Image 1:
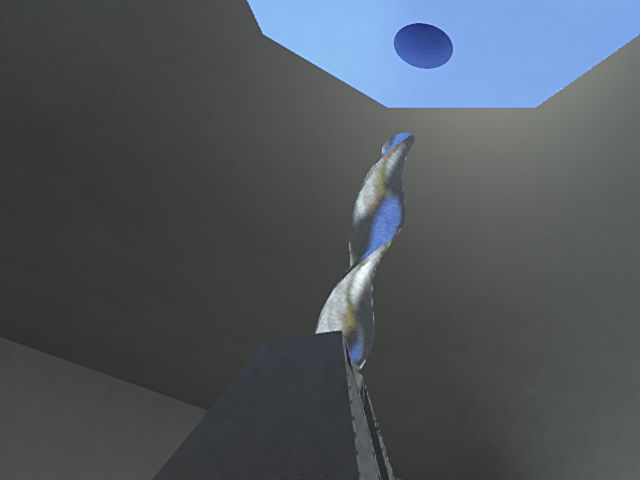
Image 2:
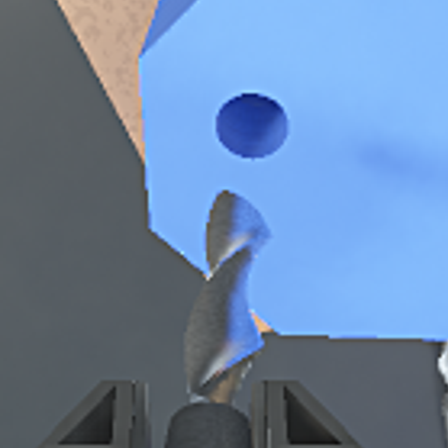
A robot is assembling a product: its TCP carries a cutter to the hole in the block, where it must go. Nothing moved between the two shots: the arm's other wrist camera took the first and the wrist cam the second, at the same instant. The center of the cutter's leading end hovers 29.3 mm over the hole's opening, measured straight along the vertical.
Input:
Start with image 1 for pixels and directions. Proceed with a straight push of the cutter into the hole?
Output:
Yes. It's lined up and straight, so guide it straight in.
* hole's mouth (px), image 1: (423, 46)
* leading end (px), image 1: (397, 145)
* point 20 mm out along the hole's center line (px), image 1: (404, 111)
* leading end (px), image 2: (241, 212)
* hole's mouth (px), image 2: (251, 126)
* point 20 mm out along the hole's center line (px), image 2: (246, 180)
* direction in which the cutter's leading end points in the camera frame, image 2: [0.11, -0.54, 0.84]
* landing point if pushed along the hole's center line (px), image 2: (250, 129)
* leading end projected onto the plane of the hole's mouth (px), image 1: (426, 47)
